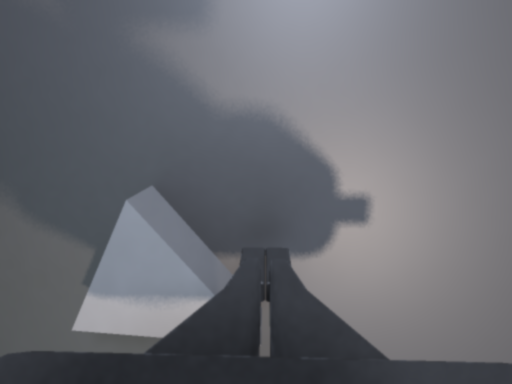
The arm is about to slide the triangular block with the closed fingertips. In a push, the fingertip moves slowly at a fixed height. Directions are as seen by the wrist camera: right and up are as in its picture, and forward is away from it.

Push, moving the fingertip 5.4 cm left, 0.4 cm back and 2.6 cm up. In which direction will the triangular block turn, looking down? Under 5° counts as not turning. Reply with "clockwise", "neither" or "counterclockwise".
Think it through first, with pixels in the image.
The push goes from (265, 255) to (137, 196).
In the image, it goes mostly left.
The center of mass is at (164, 279). Projected to the push's height, it's at (167, 274).
The push's line passes above the center of mass.
Pushing left, above the center of mass, turns it counterclockwise.
Answer: counterclockwise

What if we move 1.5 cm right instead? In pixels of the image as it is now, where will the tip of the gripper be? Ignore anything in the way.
(300, 255)

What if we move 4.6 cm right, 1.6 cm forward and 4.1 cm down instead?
(357, 331)

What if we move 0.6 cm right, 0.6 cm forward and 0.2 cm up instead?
(277, 247)
